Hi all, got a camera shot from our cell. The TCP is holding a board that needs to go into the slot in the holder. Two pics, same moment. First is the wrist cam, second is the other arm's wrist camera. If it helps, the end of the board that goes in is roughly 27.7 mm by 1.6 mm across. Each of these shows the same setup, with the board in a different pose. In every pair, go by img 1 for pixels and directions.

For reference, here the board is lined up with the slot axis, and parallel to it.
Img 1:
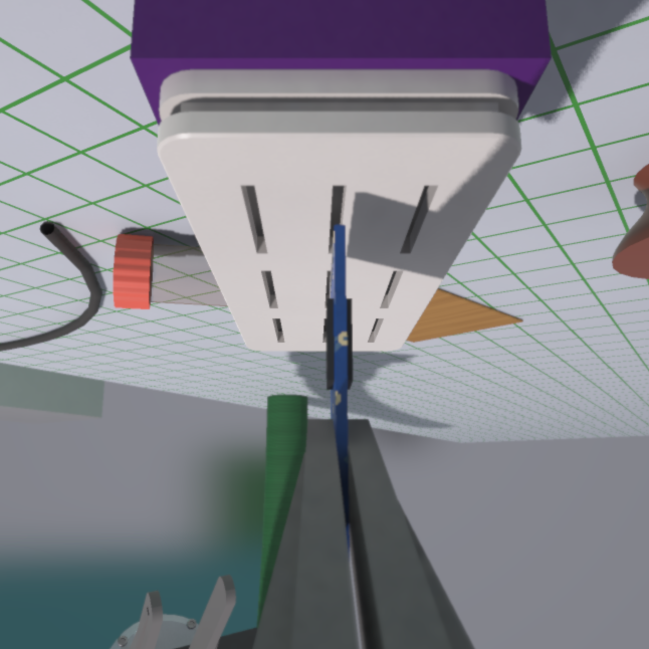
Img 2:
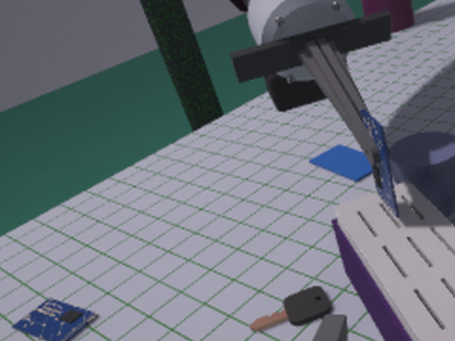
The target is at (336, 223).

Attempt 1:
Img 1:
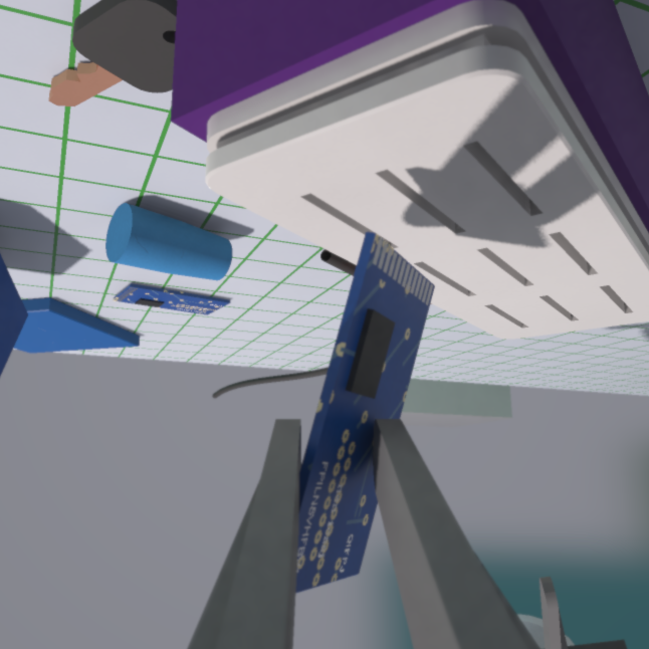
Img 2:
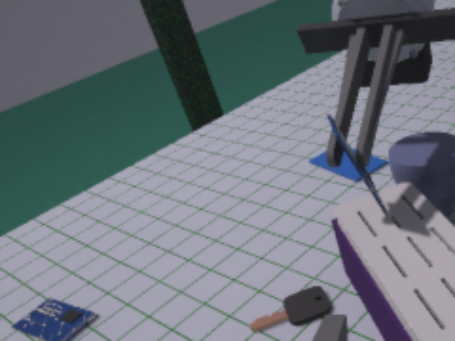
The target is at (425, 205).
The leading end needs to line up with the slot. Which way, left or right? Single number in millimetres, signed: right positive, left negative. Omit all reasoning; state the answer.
3.5

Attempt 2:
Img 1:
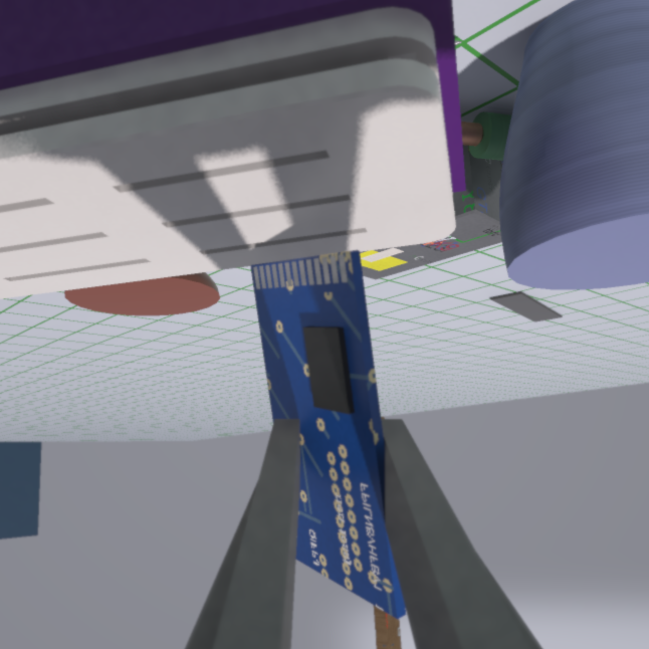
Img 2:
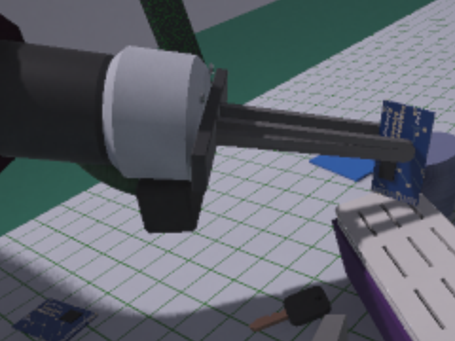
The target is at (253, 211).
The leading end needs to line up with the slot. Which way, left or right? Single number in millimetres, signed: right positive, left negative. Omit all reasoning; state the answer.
-6.2

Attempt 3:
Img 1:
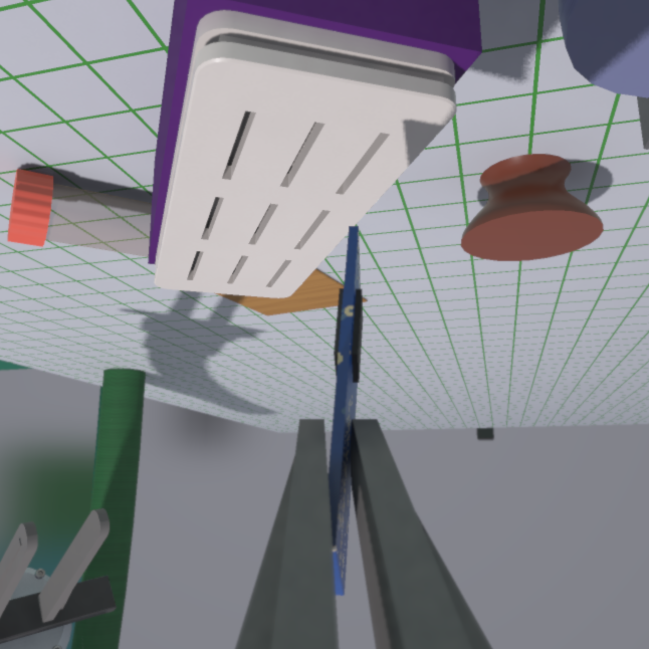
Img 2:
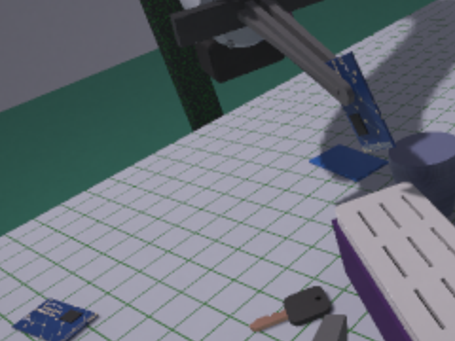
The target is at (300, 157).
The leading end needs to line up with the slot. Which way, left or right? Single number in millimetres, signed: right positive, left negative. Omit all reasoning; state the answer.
-10.6
